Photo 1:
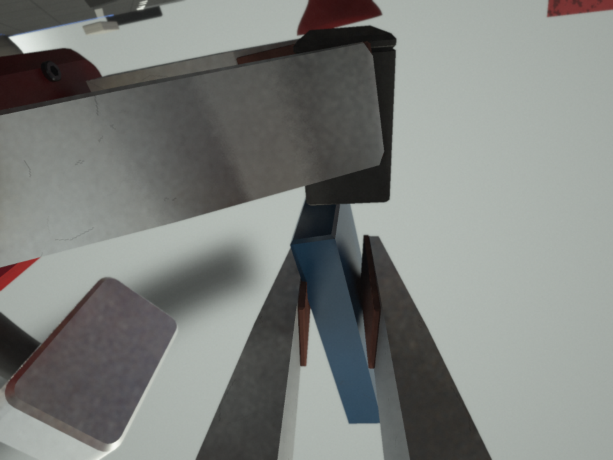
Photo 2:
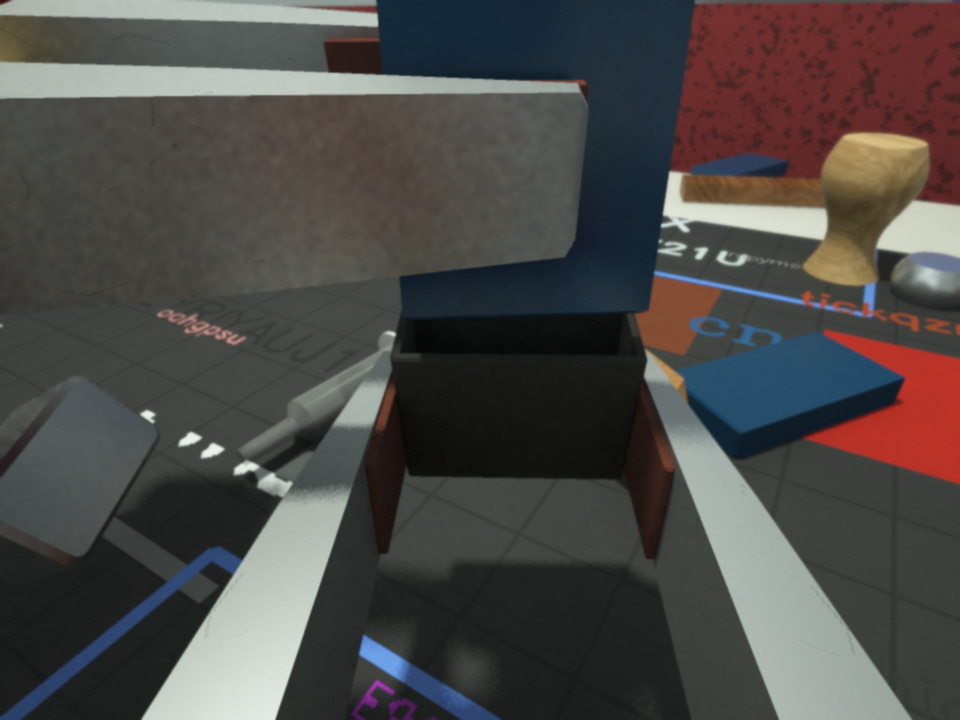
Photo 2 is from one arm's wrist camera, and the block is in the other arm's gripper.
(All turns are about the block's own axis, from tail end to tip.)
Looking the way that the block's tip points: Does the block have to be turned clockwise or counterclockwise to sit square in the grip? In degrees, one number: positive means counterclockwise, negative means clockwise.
-5
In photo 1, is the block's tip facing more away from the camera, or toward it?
Toward
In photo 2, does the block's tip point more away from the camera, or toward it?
Away
